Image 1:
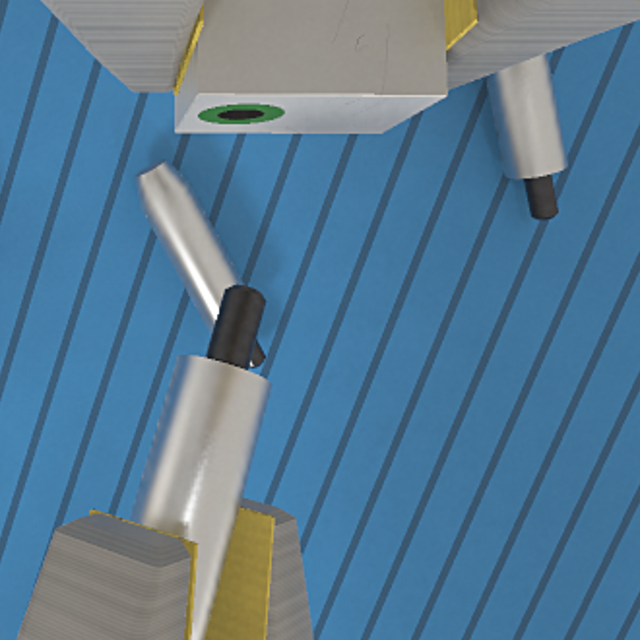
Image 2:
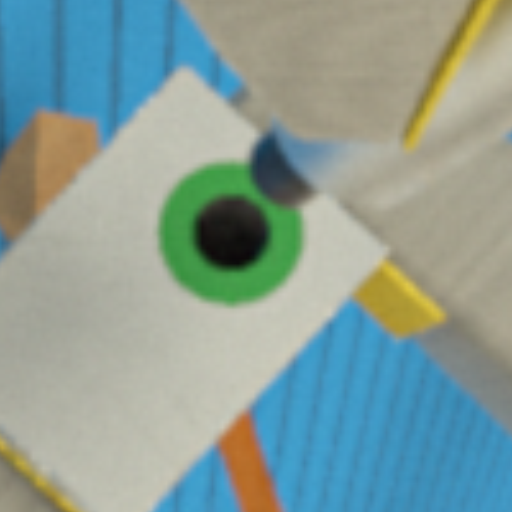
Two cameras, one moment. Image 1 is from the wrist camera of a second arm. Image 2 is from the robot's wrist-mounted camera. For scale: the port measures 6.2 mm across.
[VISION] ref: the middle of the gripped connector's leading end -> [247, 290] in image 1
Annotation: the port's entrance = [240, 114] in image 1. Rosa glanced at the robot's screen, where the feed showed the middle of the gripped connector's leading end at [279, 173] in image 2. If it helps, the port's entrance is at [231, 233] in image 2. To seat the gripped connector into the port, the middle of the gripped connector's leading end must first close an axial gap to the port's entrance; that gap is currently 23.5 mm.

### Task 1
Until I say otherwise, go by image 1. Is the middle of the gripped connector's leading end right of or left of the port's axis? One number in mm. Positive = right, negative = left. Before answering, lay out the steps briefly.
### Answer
Leading end at [247, 290], port at [240, 114]
Gap along the axis ≈ 23.5 mm
Pushed straight in, it lands at [244, 112]
Its miss has a component of 4.0 px right
Scale that way ≈ 7.72 px/mm
Offset = 4.0 / 7.72 = 0.5 mm
Final answer: +0.5
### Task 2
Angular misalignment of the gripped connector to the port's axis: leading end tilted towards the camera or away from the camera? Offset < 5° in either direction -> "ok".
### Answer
away
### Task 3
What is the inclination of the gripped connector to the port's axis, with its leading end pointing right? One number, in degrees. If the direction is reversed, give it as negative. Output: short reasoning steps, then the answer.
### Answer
Leading end at [247, 290]
30 mm back along its center line: [181, 520]
If it were straight, that would be at [250, 528]
The difference has a component of 66.4 px left
At about 8.26 px/mm, that's 66.4 / 8.26 = 8.0 mm
Its tail end leans asin(8.0 / 30) = 15° that way, so its leading end points right
Final answer: +15
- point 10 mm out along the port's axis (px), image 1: [241, 188]
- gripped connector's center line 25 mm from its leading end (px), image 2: [478, 22]
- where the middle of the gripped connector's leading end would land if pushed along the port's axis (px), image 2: [239, 245]
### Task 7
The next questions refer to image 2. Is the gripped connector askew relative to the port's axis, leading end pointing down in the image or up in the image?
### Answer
down
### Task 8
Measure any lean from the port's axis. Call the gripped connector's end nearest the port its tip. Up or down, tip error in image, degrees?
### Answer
Down 7°
